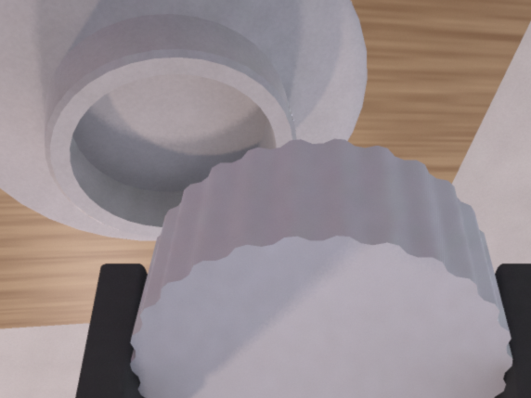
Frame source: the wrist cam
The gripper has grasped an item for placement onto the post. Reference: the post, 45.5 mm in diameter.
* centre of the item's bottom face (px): (321, 279)
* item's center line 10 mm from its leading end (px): (321, 326)
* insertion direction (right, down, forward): [-0.22, -0.80, 0.56]
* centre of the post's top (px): (176, 159)
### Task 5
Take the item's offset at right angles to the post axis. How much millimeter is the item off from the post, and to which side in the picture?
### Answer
19.8 mm to the right
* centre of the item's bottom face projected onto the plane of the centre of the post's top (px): (281, 137)
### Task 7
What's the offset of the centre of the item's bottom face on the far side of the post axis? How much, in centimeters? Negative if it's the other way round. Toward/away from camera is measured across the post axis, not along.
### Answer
-0.04
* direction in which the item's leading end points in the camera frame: [0.00, -0.71, 0.70]
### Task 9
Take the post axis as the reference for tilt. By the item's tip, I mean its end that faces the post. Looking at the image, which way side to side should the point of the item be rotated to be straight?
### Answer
Left
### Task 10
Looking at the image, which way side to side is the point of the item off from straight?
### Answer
Right
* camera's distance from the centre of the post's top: 13.1 cm
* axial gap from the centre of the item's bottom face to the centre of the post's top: 3.36 cm
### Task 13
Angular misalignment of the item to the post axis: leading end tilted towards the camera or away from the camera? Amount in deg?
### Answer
10° away
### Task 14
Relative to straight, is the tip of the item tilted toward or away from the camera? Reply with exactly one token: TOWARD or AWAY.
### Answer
AWAY
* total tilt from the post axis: 16°
